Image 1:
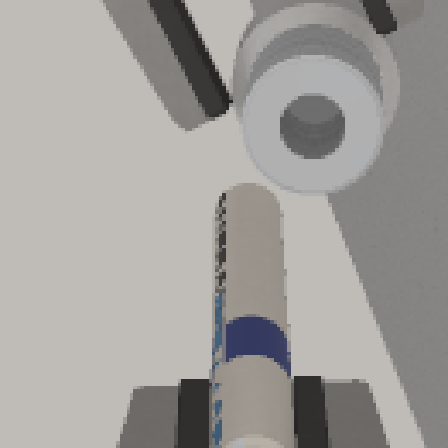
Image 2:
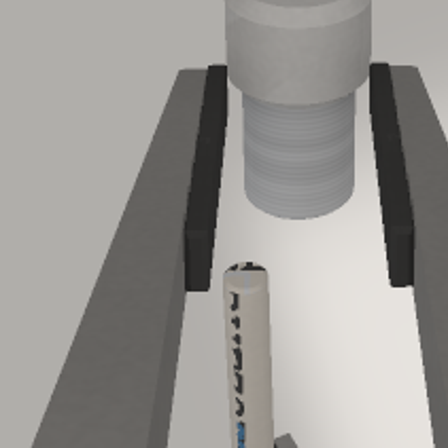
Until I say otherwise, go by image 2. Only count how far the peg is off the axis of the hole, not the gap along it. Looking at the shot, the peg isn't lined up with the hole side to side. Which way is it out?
Left

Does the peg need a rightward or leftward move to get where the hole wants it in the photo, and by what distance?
Rightward, 5.8 mm

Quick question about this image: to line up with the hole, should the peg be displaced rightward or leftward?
It should be displaced rightward.

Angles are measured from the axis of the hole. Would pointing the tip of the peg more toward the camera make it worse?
Yes

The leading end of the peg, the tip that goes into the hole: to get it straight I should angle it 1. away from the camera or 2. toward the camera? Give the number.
1

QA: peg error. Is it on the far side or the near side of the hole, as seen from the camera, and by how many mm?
Far side, 1.4 mm
